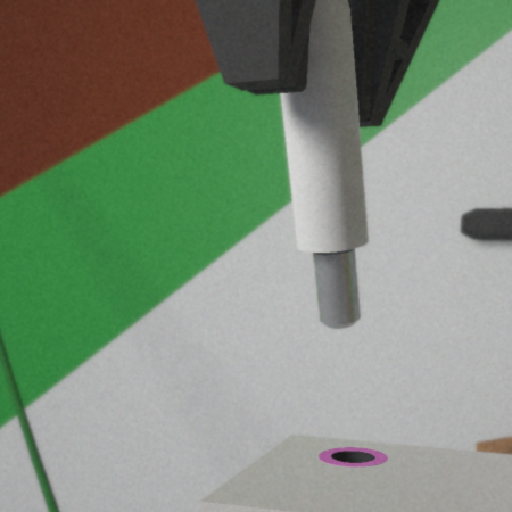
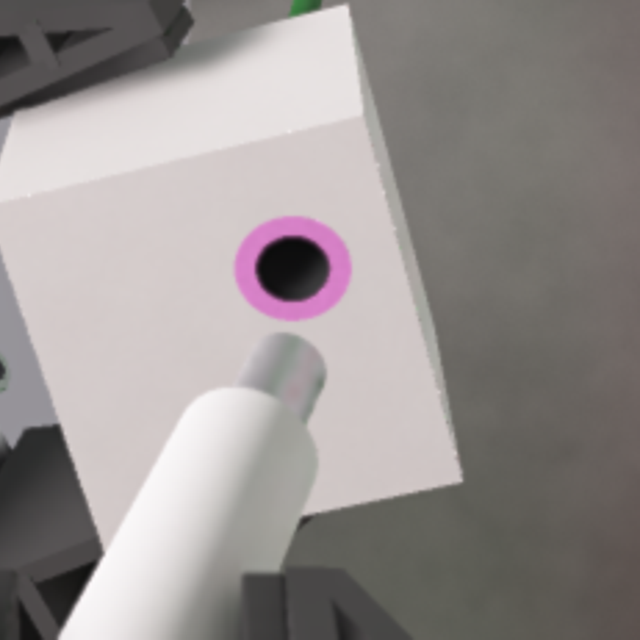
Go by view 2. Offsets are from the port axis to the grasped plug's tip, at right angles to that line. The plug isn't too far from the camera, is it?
No, it isn't.
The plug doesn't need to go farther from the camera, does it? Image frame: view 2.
Yes, it does.
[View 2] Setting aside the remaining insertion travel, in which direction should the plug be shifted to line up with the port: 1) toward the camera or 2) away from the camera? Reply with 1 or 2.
2
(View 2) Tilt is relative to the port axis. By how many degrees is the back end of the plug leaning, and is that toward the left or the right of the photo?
16°, toward the left.
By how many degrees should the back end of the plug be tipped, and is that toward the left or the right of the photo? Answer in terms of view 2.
16°, toward the right.
